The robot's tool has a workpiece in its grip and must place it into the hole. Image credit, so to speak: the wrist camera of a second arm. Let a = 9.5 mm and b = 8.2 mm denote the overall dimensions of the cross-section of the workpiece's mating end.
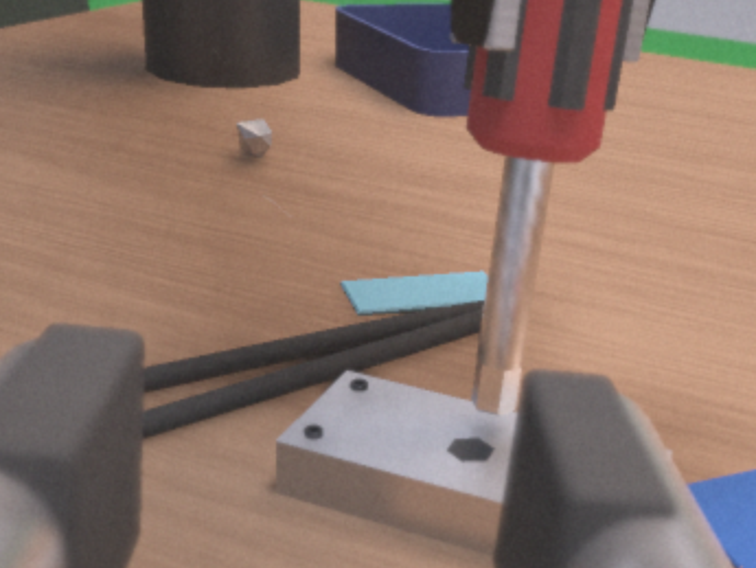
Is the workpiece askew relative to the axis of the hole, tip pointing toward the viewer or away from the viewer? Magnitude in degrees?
9 degrees toward

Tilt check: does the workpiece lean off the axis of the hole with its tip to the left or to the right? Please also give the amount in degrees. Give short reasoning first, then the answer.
Tip at (492,407)
50 mm back along its center line: (529,163)
If it were straight, that would be at (516,171)
The difference has a component of 12.7 px to the right
At about 5.39 px/mm, that's 12.7 / 5.39 = 2.4 mm
Its upper end leans asin(2.4 / 50) = 3° that way, so its tip points to the left
Answer: 3 degrees left

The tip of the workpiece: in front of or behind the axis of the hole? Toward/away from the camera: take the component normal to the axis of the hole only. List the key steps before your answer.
Tip at (492,407), hole at (470,449)
Gap along the axis ≈ 4.5 mm
Pushed straight in, it lands at (490,426)
Its miss has a component of 25.3 px away from the viewer
Scale that way ≈ 2.63 px/mm
Offset = 25.3 / 2.63 = 9.6 mm
Answer: Behind
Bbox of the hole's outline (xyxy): [447, 437, 494, 462]
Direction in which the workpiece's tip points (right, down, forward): [-0.13, 0.93, 0.33]
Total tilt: 9 degrees
